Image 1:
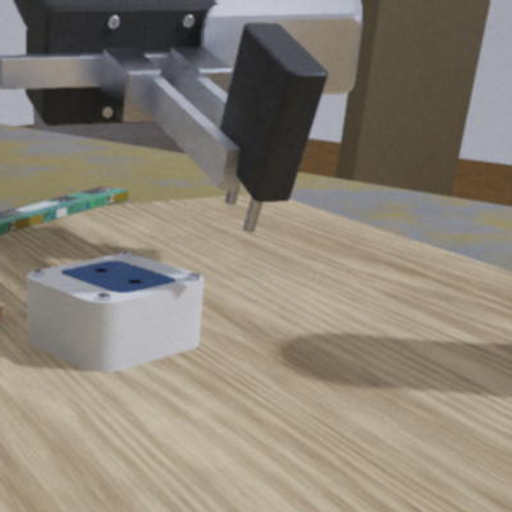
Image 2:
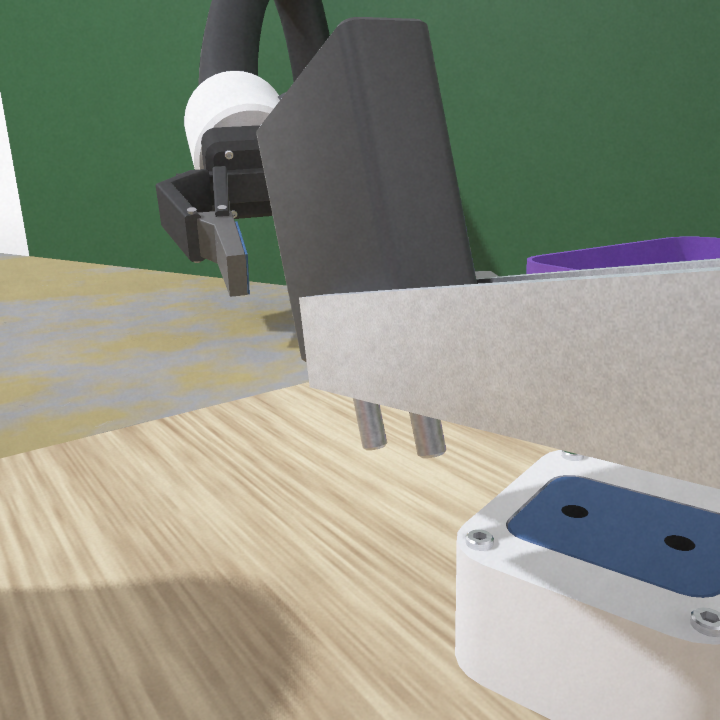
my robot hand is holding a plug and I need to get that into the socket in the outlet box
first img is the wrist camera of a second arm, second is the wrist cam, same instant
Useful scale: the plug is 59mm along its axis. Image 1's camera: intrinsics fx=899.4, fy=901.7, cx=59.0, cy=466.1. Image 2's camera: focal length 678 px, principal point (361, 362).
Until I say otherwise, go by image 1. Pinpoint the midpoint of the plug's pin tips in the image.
(239, 216)

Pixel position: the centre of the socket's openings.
(117, 275)

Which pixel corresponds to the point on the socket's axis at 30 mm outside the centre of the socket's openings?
(120, 192)

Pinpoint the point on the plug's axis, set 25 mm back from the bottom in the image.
(257, 150)

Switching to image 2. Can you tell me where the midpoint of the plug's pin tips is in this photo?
(401, 451)

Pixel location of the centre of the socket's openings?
(624, 526)

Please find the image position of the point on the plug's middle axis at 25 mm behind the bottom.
(371, 297)

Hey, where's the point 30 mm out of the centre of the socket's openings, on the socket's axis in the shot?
(639, 372)

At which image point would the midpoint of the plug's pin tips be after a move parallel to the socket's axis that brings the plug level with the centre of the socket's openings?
(403, 568)

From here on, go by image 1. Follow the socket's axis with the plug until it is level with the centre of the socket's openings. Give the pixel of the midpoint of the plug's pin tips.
(233, 275)

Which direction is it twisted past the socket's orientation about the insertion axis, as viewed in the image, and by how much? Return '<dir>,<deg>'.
clockwise,25

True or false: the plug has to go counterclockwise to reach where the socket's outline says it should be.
True.

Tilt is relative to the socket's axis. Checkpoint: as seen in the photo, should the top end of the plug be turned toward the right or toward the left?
left

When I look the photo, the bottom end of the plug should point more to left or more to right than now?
right

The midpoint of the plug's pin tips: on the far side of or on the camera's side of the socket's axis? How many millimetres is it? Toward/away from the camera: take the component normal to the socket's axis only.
6.7 mm to the far side

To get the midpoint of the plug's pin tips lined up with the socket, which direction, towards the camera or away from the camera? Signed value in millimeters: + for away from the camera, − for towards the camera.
-6.7

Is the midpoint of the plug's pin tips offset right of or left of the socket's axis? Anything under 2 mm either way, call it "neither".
right

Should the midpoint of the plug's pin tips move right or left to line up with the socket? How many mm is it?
42.6 mm left

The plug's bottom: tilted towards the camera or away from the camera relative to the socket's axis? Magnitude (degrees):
17° away

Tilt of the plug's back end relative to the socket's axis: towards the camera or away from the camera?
towards
